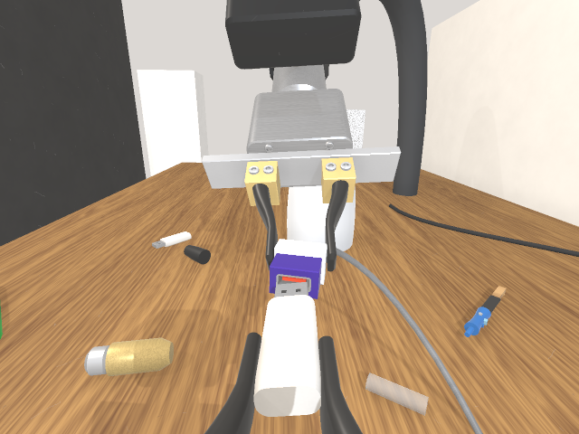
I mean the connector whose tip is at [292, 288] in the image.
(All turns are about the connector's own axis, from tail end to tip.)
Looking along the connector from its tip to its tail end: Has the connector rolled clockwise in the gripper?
Yes
